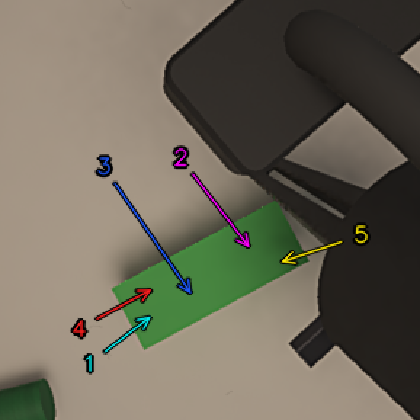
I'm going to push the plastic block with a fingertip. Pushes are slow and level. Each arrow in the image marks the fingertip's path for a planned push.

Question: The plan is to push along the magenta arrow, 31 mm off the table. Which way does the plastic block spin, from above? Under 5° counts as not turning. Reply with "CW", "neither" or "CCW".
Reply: CW
